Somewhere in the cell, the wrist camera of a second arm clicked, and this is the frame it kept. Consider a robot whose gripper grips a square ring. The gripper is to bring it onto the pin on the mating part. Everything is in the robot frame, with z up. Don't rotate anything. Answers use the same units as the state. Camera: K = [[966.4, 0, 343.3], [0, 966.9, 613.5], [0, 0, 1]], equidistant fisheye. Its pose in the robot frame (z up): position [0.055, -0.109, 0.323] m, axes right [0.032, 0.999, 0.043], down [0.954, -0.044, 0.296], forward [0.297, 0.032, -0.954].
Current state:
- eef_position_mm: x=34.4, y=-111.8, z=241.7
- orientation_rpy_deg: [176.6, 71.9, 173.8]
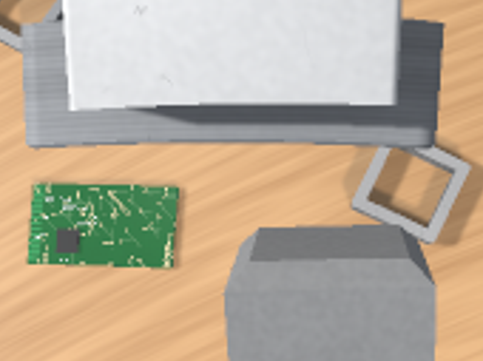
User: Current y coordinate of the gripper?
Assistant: -111.8

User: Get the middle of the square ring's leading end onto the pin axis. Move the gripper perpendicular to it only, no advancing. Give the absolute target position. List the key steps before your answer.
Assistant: Now at x=34.4, y=-111.8, z=241.7
Move by x=-0.3, y=7.0, z=-0.9
x: 34.4 - 0.3 = 34.1
y: -111.8 + 7.0 = -104.8
z: 241.7 - 0.9 = 240.8
Final answer: x=34.1, y=-104.8, z=240.8
